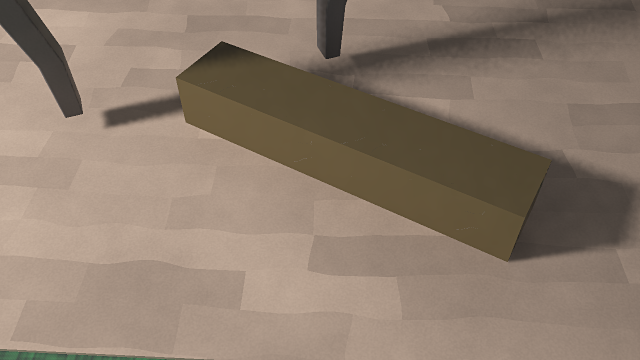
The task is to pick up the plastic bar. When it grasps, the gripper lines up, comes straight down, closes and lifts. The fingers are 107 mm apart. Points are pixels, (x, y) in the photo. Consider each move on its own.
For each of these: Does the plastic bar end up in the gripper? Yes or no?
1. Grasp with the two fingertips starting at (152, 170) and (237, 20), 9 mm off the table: No
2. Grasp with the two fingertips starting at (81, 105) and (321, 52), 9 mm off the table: No
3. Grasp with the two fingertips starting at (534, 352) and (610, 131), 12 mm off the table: No
